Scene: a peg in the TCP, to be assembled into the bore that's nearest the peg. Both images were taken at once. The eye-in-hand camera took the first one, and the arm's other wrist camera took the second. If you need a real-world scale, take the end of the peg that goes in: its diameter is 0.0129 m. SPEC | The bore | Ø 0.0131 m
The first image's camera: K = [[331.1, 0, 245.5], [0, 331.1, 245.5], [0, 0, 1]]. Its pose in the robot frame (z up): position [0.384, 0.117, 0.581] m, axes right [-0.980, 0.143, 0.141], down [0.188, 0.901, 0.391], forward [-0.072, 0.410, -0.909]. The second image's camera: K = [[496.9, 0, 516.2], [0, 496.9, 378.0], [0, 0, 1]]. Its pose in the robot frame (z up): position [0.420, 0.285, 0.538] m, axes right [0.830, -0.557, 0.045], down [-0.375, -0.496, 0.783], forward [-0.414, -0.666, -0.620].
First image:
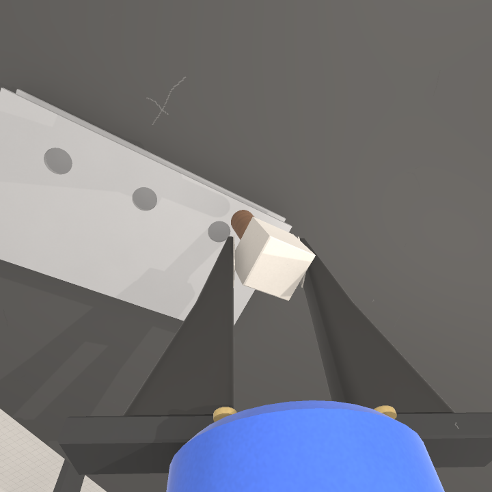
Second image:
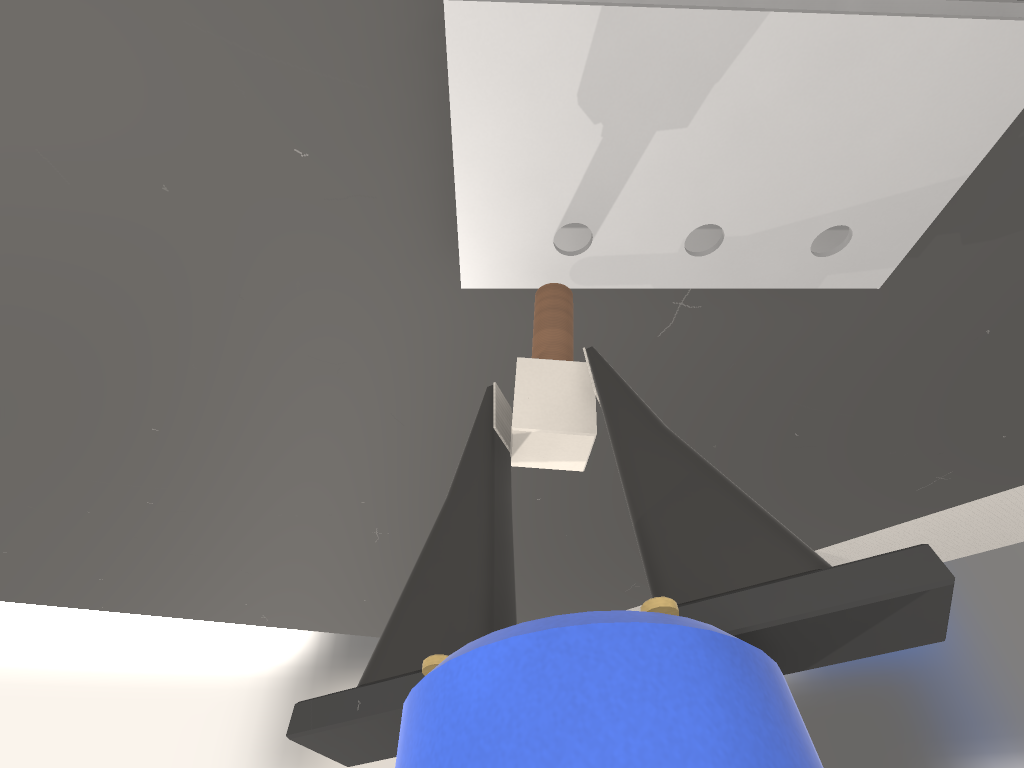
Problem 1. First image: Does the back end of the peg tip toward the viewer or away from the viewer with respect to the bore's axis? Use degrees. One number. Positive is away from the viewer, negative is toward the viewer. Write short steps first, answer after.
Tip at (242, 221)
50 mm back along its center line: (272, 260)
If it were straight, that would be at (258, 261)
The difference has a component of 3.7 px away from the viewer
At about 2.18 px/mm, that's 3.7 / 2.18 = 1.7 mm
Its back end leans asin(1.7 / 50) = 2° that way, so its tip points toward the viewer
So: 2
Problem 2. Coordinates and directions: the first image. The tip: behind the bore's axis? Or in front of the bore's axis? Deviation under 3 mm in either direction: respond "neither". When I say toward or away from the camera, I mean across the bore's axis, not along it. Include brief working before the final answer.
The first image: tip at (242, 221), bore at (219, 231)
The second image: tip at (554, 296), bore at (573, 239)
Let g be the gap along the axis, d the offset away from the first image's camera, and s the offset to the right in the first image
s ≈ 14.1 mm
In the first image it looks -3.2 mm out along the axis: 0.36 g + 0.93 d - 0.1 s = -3.2
In the second image it looks 16.9 mm out along the axis: 0.6 g - 0.72 d + 0.35 s = 16.9
Solving: g = 12.0 mm, d = -6.6 mm
So: In front
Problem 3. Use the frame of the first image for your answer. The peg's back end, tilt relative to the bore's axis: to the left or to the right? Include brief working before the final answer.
Tip at (242, 221)
50 mm back along its center line: (272, 260)
If it were straight, that would be at (258, 261)
The difference has a component of 13.6 px to the right
At about 2.46 px/mm, that's 13.6 / 2.46 = 5.5 mm
Its back end leans asin(5.5 / 50) = 6° that way, so its tip points to the left
So: Right
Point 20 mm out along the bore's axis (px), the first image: (221, 245)
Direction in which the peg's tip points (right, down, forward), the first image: [-0.25, -0.39, 0.89]
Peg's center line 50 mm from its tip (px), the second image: (550, 423)
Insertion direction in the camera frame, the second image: [-0.04, -0.78, 0.62]
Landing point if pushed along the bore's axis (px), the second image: (550, 273)
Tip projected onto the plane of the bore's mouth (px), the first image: (239, 214)
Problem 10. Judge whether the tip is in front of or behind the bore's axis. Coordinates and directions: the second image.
Behind
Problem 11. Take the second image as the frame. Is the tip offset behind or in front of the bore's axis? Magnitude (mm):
Behind, 12.6 mm
